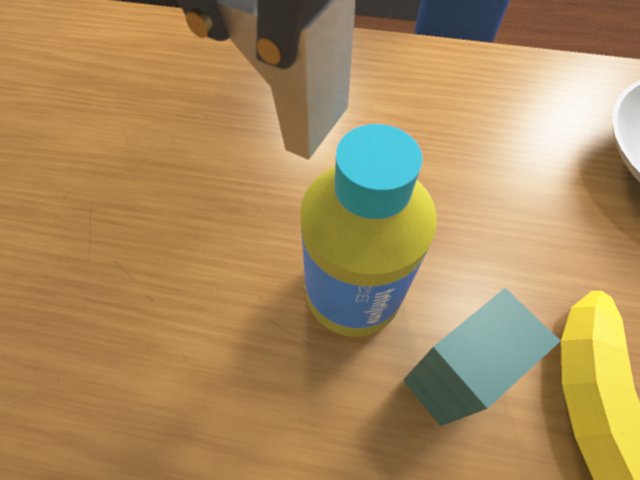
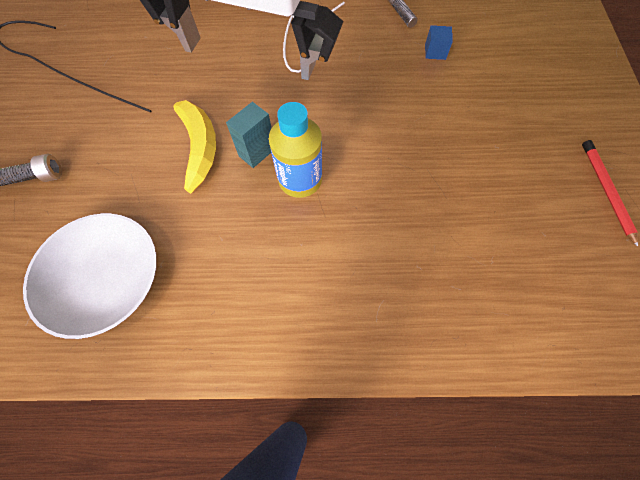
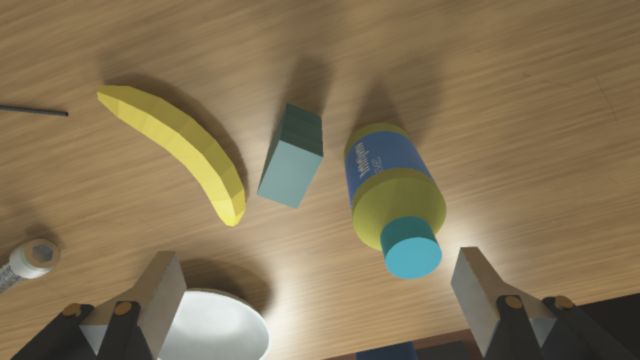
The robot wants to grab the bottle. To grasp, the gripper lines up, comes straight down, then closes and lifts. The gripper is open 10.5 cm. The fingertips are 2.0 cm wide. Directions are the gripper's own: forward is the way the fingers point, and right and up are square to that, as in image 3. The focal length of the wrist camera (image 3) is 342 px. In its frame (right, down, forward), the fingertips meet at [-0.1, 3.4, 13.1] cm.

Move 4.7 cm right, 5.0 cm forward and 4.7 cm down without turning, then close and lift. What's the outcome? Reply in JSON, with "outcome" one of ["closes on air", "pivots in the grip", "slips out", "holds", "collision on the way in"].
{"outcome": "slips out"}
